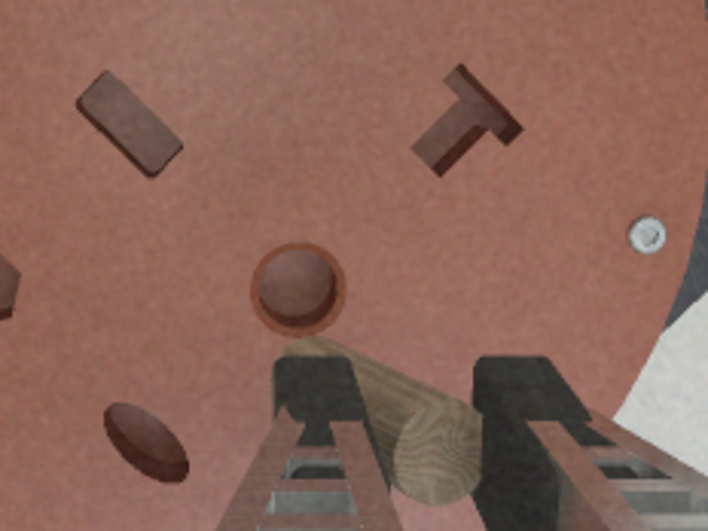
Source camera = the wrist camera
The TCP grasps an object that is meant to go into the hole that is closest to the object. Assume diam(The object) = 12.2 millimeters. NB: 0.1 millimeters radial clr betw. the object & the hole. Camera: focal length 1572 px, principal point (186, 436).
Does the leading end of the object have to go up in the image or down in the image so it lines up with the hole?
Up

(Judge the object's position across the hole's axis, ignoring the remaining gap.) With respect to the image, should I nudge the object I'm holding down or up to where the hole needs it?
up

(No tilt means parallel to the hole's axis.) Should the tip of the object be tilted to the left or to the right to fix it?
The tip should be tilted to the right.

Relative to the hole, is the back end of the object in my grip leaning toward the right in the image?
Yes
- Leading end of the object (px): (311, 381)
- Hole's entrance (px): (298, 290)
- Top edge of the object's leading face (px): (312, 335)
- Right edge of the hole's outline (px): (338, 290)
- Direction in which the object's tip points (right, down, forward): [-0.33, -0.25, 0.91]
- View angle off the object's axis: 27°
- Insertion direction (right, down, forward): [0.01, -0.24, 0.97]

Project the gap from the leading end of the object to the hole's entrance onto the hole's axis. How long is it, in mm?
Can't tell exactly from nearly end-on: about 18 to 44 mm. A look from the side would help.
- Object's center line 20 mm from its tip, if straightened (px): (323, 416)
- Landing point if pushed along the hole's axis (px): (293, 327)
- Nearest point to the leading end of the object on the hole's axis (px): (317, 337)
